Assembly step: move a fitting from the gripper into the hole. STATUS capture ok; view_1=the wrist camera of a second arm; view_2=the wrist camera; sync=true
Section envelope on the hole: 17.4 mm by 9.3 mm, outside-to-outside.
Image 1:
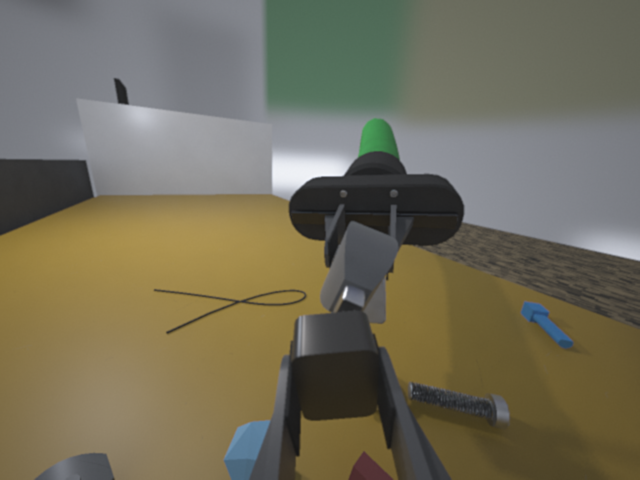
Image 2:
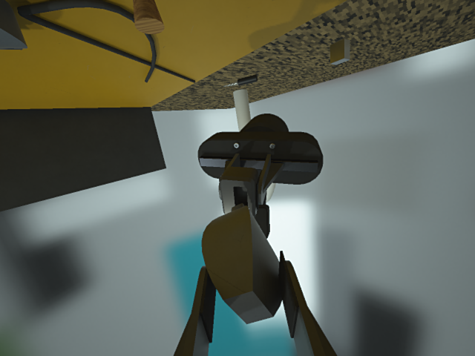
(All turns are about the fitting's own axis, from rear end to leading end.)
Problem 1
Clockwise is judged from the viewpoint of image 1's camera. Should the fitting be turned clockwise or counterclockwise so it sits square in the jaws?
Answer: counterclockwise
